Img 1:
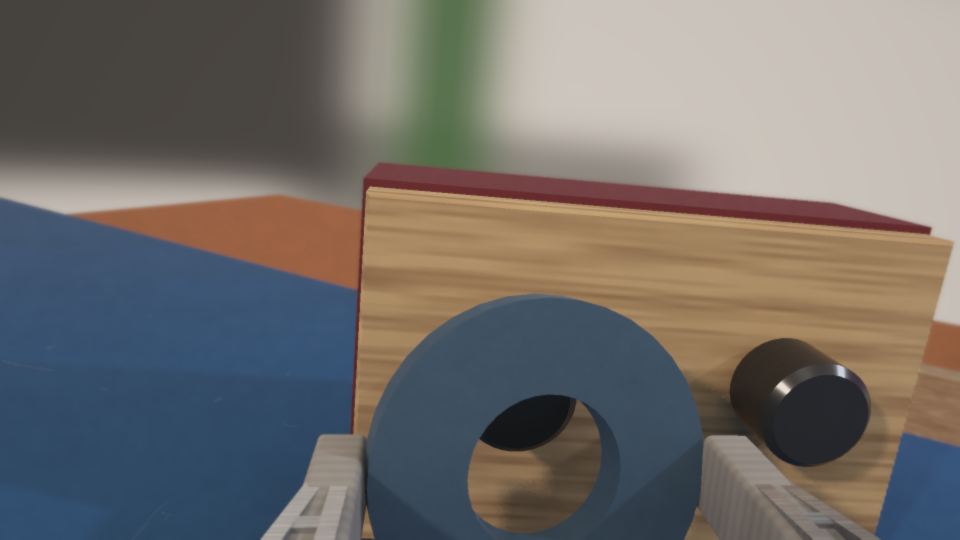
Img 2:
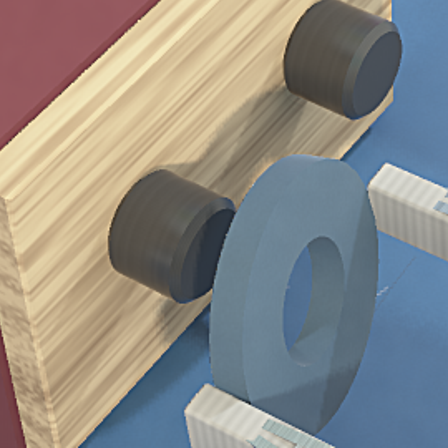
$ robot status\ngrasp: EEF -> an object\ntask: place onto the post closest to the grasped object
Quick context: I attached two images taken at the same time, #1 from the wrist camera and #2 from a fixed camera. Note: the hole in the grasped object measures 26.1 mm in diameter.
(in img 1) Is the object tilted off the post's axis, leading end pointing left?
Yes

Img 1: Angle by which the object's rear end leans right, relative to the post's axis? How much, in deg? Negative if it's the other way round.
13

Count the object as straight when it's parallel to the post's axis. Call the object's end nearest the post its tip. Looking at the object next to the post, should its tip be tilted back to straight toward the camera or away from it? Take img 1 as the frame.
Its tip should be tilted back toward the camera.

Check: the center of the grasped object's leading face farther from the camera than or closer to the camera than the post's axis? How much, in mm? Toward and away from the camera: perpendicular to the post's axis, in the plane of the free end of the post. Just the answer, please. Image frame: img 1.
2 mm farther

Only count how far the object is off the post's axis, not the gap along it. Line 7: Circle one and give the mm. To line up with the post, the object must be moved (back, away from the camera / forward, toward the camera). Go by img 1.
Forward, toward the camera, 2 mm

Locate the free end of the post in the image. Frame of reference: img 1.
(519, 402)

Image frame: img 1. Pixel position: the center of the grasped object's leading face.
(531, 458)

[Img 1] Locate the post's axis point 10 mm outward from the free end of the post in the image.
(526, 426)

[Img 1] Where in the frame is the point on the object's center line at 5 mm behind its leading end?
(541, 468)

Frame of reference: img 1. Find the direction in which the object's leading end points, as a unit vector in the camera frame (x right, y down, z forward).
[-0.24, -0.05, 0.97]

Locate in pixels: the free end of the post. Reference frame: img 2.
(210, 254)

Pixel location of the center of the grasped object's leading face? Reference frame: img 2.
(281, 295)

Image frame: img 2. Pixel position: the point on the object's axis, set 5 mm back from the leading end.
(303, 299)

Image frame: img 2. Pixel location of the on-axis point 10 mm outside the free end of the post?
(250, 273)

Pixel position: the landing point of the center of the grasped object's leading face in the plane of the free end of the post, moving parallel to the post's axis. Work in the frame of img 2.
(211, 260)

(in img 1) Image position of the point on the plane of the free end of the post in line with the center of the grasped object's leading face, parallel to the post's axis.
(519, 412)

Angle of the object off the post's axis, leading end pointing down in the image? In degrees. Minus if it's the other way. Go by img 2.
14

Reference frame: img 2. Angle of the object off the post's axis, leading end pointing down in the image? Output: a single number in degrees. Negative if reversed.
14

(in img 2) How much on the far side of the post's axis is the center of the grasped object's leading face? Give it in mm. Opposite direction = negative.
2

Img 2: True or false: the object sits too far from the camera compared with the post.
True
